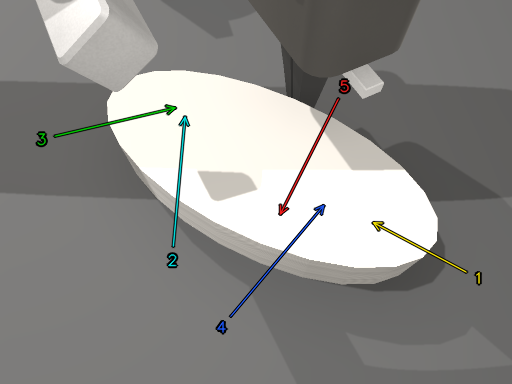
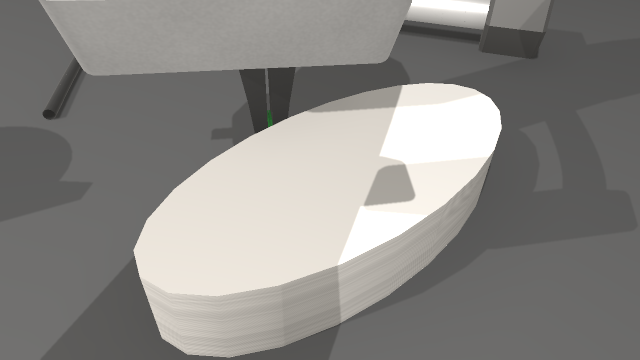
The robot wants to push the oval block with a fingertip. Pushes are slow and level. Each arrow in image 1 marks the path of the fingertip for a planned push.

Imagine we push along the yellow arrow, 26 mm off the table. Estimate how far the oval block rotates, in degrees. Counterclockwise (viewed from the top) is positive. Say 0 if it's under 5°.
0
